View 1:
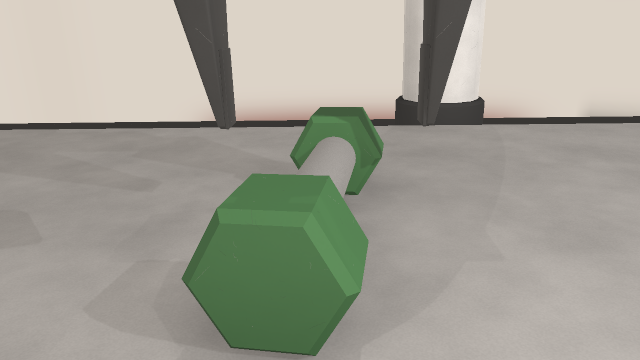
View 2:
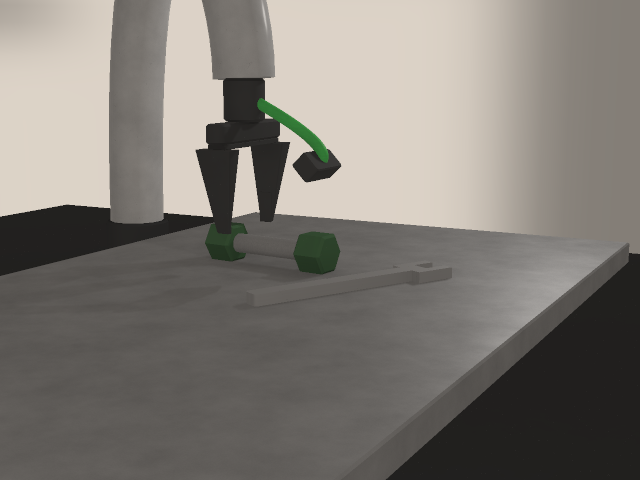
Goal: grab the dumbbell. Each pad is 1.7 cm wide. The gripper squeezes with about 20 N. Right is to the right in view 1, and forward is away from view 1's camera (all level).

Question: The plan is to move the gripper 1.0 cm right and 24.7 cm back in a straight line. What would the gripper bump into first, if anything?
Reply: Nothing
